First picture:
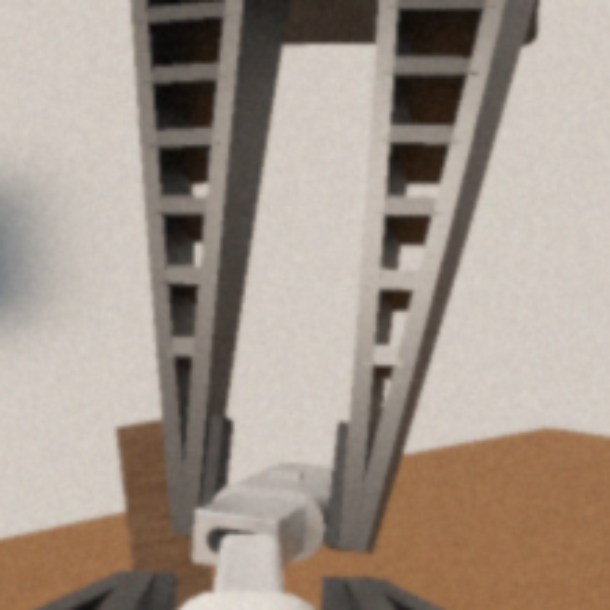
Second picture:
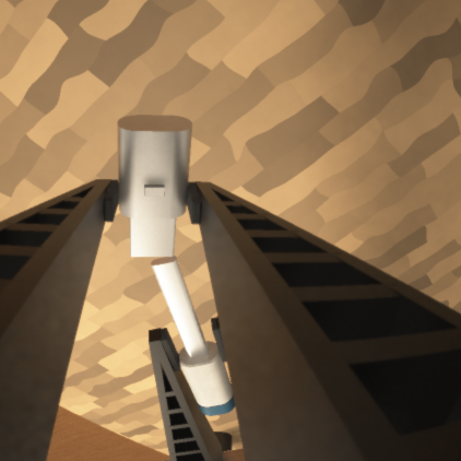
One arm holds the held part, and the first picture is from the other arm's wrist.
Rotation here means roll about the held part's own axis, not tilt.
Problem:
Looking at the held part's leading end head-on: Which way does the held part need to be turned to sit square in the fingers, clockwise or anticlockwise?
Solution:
anticlockwise
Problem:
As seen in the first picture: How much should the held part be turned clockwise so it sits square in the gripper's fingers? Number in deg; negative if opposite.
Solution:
-3
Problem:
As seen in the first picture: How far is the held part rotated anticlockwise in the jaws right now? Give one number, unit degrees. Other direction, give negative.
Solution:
-3
